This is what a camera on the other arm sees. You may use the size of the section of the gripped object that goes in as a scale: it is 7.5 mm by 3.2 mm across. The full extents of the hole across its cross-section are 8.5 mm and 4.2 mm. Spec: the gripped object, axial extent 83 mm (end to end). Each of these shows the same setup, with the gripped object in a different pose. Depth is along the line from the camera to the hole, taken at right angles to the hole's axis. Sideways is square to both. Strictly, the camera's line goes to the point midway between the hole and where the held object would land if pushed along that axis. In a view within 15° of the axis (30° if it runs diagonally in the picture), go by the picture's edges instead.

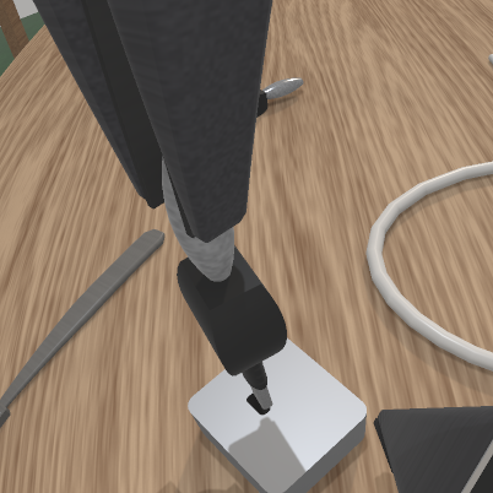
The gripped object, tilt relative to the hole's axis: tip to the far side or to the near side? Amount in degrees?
far side, 2°

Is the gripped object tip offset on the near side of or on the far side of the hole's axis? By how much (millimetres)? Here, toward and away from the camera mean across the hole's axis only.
near side, 6.0 mm

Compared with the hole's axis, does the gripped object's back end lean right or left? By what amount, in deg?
left, 1°

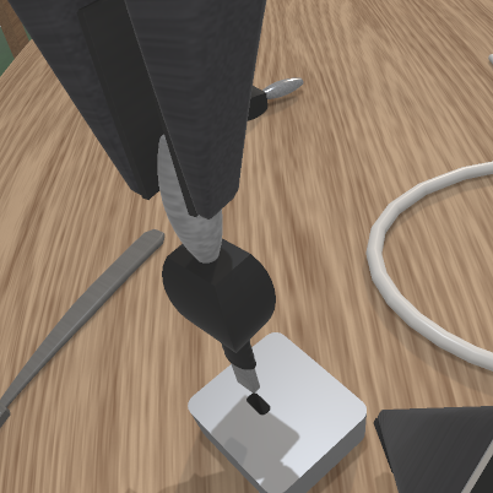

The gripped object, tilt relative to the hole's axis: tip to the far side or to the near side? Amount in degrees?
0°

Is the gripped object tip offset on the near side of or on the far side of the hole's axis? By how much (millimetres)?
far side, 2.2 mm

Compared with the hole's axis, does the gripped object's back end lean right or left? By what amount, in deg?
0°

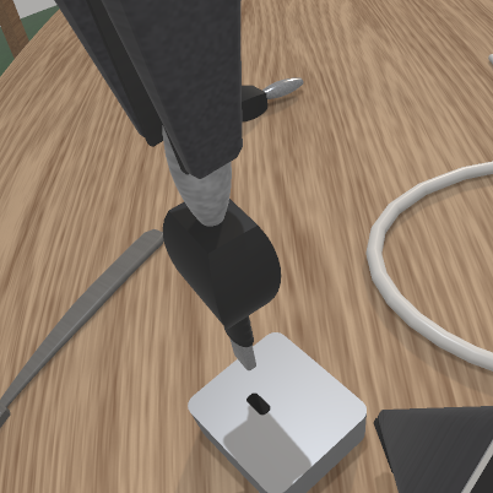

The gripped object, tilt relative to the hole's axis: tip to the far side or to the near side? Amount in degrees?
far side, 4°

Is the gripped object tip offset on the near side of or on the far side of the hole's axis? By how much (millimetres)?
far side, 1.9 mm

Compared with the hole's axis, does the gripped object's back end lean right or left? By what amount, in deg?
right, 2°

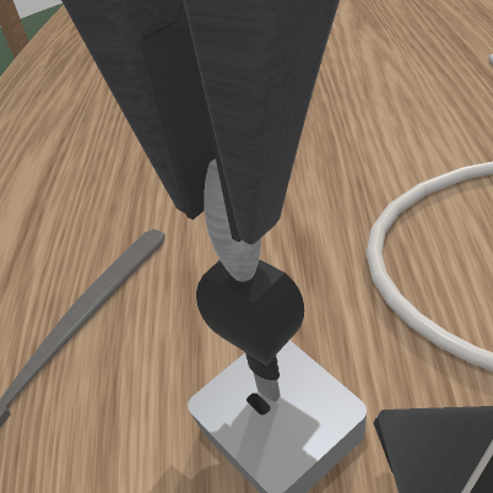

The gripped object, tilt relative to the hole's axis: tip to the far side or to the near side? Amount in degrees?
far side, 1°

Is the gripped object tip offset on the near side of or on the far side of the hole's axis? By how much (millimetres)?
far side, 1.6 mm

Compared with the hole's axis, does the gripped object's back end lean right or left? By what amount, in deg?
right, 2°

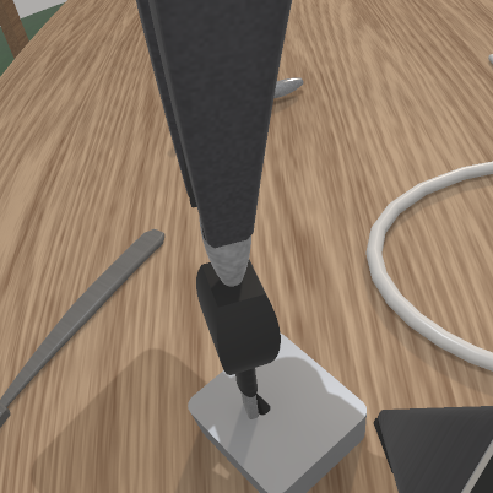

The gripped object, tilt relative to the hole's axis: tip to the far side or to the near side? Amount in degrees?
near side, 3°

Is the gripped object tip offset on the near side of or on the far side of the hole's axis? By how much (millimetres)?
near side, 1.2 mm

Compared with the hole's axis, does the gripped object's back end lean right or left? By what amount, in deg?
right, 6°

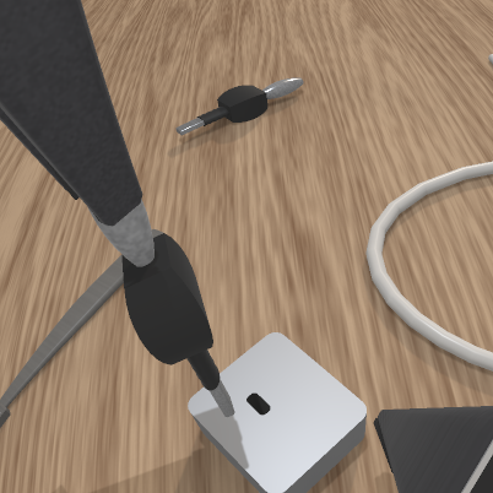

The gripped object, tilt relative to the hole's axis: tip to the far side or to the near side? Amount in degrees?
near side, 11°

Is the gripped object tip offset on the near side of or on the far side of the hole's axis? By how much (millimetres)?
near side, 3.5 mm

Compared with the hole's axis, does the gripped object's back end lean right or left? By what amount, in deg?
left, 5°

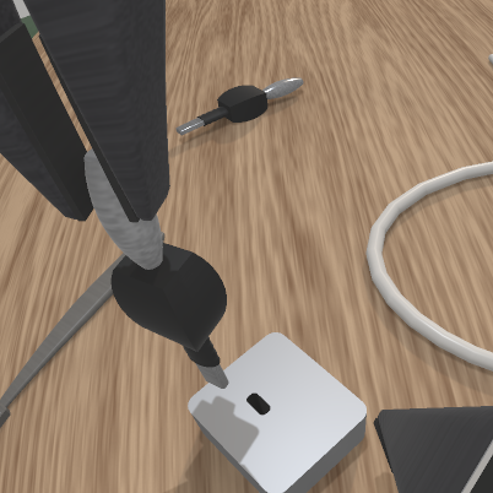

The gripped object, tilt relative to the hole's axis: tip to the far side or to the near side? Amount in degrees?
far side, 1°

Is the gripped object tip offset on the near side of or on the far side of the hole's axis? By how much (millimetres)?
far side, 6.7 mm

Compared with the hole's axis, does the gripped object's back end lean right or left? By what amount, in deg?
left, 3°

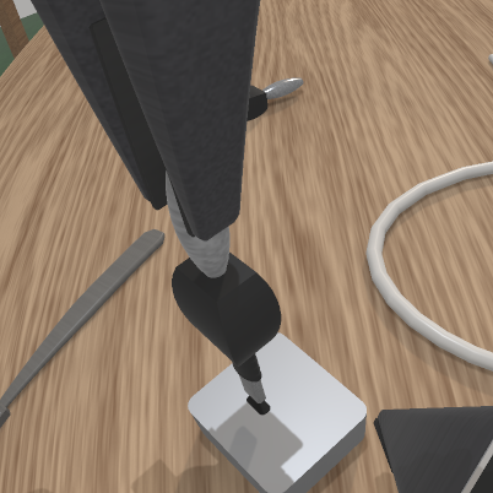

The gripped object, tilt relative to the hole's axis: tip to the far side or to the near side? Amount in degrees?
0°

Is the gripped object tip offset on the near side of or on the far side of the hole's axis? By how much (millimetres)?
0.0 mm

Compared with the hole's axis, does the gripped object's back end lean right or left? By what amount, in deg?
0°
